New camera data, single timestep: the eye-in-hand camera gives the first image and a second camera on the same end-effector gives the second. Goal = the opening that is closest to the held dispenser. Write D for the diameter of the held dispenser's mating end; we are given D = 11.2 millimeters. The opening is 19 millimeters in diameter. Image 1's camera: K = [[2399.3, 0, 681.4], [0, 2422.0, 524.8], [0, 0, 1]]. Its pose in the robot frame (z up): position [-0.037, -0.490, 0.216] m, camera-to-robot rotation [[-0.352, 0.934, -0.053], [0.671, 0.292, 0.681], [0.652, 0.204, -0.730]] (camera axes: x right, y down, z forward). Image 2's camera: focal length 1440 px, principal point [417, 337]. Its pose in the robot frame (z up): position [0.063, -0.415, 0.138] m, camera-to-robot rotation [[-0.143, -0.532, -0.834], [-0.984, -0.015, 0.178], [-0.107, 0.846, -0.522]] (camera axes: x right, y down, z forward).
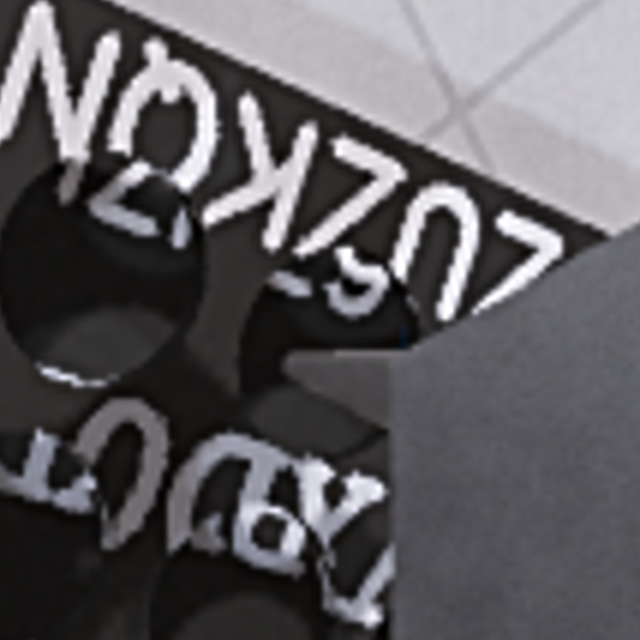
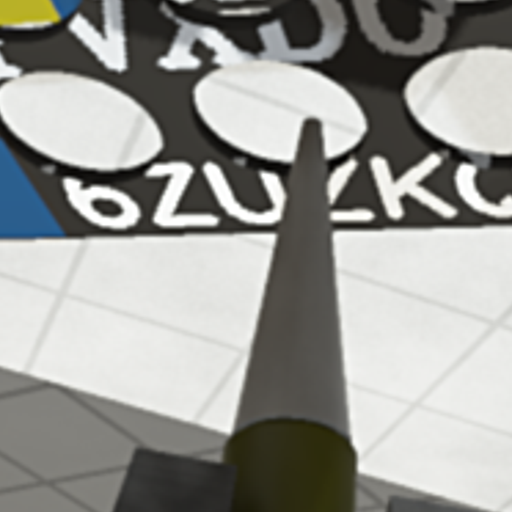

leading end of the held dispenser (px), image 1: [295, 366]
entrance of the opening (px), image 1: [332, 355]
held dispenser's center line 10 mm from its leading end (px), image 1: [352, 379]
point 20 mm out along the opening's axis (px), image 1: [467, 394]
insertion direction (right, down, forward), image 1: [-0.65, -0.20, 0.73]
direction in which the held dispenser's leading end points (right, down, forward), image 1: [-0.59, -0.16, 0.79]
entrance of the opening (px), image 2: [278, 122]
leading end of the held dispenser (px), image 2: [312, 123]
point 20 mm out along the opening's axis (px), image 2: [246, 275]
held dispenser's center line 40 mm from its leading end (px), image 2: [289, 467]
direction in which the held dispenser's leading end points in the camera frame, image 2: [0.01, -0.85, 0.52]
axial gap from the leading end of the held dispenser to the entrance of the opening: 2.2 mm
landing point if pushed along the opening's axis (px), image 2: [315, 107]
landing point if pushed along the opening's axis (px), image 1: [282, 362]
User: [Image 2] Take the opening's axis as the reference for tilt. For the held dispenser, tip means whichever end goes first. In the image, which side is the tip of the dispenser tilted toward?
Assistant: Left
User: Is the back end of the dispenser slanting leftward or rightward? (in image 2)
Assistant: It slants rightward.
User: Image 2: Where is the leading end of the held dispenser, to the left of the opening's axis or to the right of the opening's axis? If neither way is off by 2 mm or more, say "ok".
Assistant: right
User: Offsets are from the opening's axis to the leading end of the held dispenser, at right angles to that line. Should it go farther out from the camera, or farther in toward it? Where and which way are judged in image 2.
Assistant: Farther out from the camera, 3.6 mm.
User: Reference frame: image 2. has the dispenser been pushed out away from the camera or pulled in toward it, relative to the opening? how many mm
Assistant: pulled in toward the camera, 3.6 mm
